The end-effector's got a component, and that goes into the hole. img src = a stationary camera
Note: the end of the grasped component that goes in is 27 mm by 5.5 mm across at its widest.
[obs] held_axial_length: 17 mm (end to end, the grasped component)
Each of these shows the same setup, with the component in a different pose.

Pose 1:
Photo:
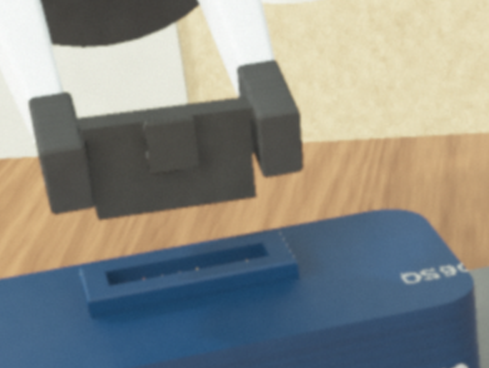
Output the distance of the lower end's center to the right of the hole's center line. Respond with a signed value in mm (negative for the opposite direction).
-0.3

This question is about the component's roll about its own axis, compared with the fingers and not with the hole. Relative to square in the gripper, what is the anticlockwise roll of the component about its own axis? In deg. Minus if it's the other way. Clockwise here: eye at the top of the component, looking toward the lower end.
0

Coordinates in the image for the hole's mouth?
(187, 263)

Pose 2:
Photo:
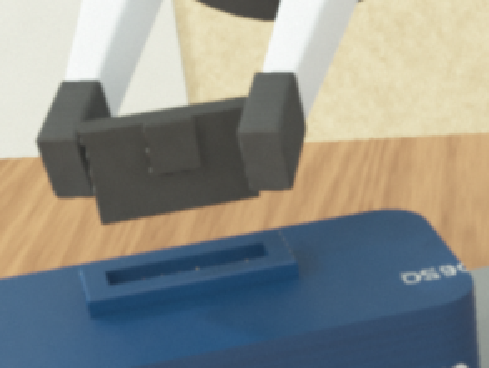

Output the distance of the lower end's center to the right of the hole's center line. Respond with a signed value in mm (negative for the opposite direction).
0.3

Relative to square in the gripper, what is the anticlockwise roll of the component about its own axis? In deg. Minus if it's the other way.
23

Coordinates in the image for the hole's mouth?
(187, 263)

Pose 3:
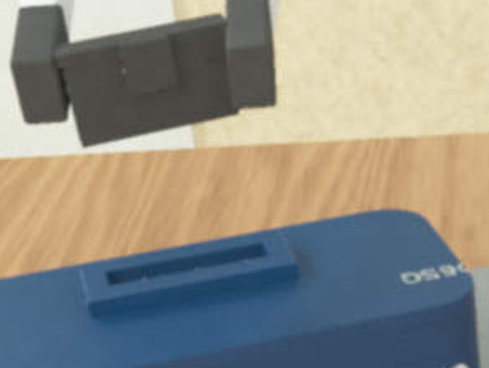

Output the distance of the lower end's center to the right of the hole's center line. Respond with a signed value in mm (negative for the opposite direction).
-0.9

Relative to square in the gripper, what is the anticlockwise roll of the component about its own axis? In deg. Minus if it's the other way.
13

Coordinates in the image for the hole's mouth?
(187, 263)

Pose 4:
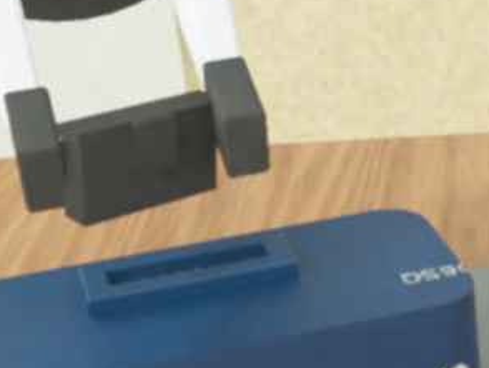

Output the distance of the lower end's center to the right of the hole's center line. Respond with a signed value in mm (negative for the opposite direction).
-5.7

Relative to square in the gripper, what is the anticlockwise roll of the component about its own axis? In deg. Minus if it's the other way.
28

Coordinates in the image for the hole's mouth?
(187, 263)

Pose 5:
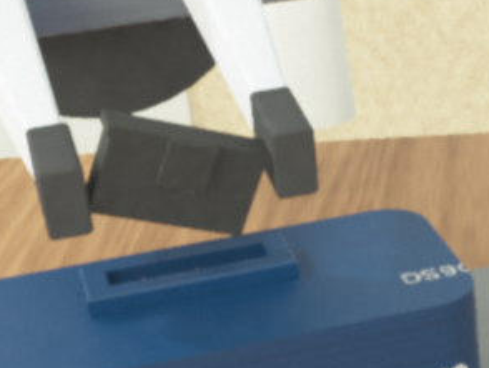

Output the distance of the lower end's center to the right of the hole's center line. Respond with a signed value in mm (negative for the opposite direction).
-2.9

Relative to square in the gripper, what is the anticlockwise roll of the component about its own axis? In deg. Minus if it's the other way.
1

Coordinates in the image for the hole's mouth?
(187, 263)

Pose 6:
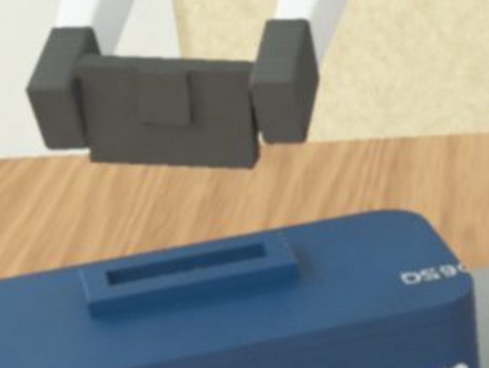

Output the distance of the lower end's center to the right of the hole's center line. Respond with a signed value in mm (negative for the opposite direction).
0.8

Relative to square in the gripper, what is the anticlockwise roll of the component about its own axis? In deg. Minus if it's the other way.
0

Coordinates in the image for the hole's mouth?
(187, 263)

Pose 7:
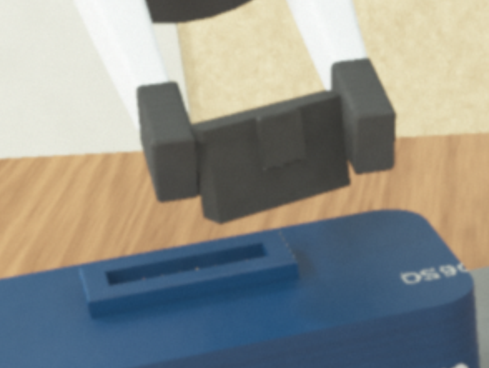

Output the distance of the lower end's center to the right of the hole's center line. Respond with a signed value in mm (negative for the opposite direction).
17.1

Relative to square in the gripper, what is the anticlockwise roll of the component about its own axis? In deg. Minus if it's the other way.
21

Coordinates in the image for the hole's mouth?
(187, 263)

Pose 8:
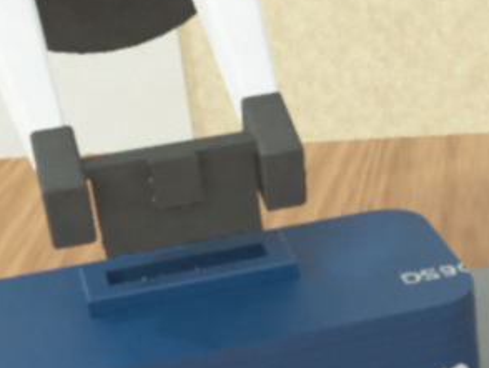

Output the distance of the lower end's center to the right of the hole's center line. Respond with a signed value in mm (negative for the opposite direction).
0.0

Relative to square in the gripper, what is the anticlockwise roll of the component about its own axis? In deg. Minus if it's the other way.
0

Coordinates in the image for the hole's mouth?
(187, 263)
